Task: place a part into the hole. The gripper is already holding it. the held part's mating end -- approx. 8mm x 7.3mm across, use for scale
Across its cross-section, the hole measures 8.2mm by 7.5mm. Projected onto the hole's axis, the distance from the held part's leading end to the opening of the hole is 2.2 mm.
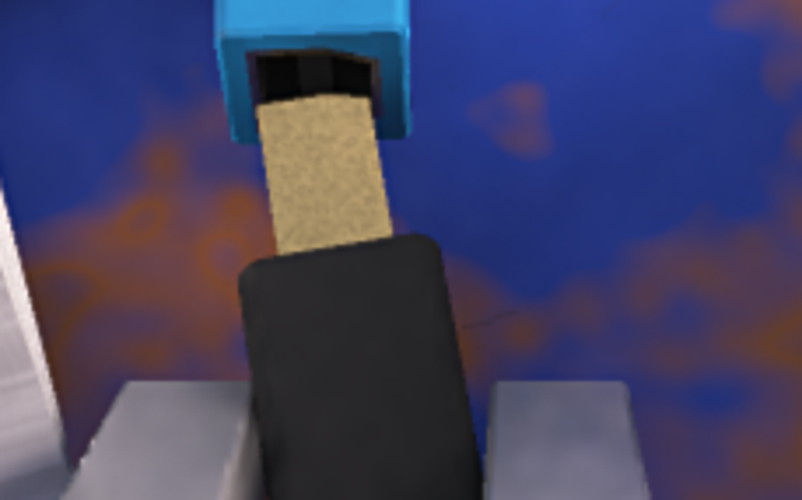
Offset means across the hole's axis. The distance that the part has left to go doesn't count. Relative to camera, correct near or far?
Near
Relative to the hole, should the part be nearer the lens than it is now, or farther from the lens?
Nearer
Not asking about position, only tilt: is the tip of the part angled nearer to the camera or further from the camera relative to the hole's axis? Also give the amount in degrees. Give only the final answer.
Nearer, 5°
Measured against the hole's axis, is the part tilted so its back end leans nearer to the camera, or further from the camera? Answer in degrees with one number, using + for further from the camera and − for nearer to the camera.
+5
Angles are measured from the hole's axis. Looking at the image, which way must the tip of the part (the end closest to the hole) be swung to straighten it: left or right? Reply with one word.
right
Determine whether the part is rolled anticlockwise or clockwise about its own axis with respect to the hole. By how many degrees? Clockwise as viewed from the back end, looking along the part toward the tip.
Anticlockwise, 1°
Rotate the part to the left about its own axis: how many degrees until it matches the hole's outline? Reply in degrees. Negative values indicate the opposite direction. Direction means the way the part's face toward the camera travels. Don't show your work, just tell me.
-1
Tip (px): (316, 124)
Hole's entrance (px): (316, 90)
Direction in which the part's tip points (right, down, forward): [-0.19, -0.85, 0.50]
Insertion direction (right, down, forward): [-0.06, -0.80, 0.59]
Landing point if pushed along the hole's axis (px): (316, 97)
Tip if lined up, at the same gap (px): (316, 116)
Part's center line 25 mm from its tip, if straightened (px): (314, 461)
